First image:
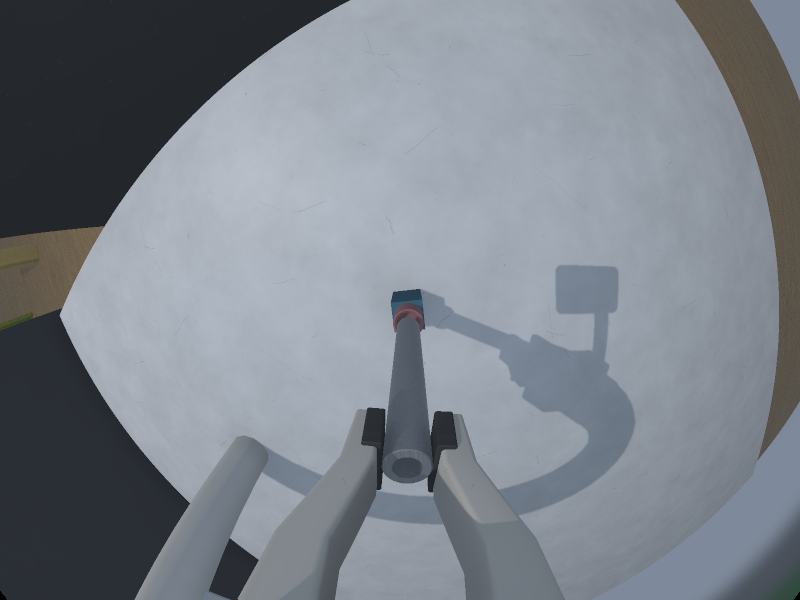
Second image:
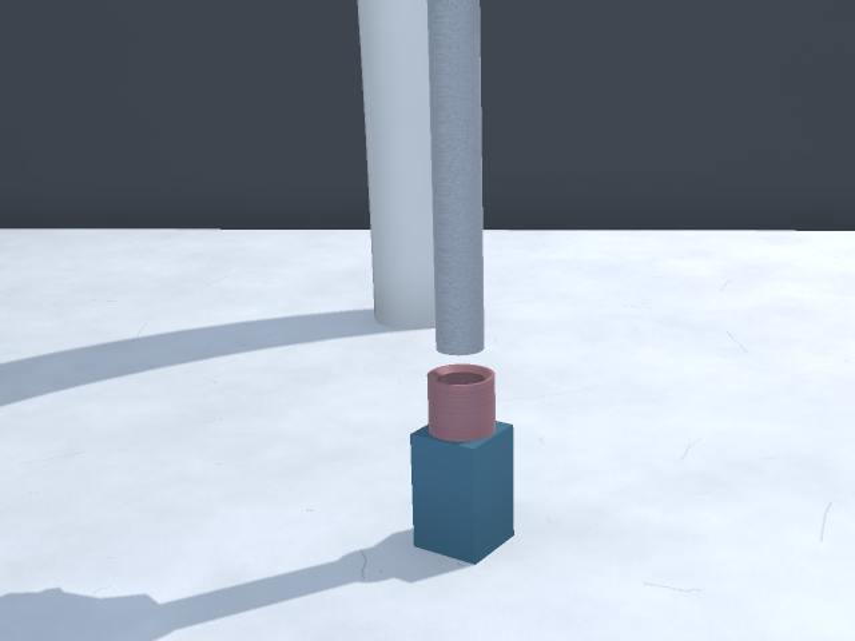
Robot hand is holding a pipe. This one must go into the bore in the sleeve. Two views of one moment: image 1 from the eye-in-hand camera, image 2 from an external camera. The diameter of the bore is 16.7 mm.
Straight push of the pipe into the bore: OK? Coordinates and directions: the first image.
Yes. It's lined up and straight, so push it straight in.
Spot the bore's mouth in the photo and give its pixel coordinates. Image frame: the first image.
(408, 323)
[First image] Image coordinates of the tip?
(408, 327)
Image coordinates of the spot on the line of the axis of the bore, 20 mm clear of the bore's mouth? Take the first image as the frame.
(408, 332)
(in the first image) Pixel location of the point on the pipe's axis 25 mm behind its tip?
(408, 340)
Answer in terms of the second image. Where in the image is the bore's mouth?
(461, 374)
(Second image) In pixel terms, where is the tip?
(460, 348)
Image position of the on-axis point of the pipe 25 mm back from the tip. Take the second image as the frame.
(458, 275)
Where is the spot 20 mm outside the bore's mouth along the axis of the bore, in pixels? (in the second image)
(459, 317)
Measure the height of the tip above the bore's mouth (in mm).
9.4
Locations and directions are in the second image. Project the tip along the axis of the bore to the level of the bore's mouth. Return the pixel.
(460, 374)
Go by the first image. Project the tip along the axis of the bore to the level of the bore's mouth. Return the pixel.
(408, 323)
